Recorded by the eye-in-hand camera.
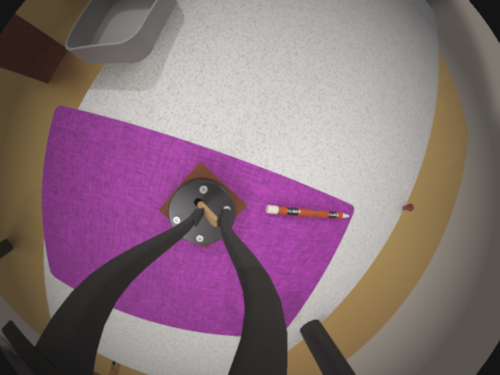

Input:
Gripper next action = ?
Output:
Swing the grasped pin's tail end 13° left and 5° away from the camera, pivoting on its tip. Shift the grasped pin 2.6 mm left and 1.2 mm toward the camera. Then slide it straight in.
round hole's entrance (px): [198, 202]
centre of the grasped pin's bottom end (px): [200, 204]
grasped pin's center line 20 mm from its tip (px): [205, 210]
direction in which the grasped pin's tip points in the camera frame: [-0.43, -0.17, 0.89]

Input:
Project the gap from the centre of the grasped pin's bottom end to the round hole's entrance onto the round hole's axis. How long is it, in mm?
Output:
Can't tell exactly from this far: roughly 0 to 12 mm. A closer look would help.
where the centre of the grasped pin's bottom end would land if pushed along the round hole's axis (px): [200, 204]
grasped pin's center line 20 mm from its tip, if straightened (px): [199, 212]
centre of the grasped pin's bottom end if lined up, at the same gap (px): [198, 202]
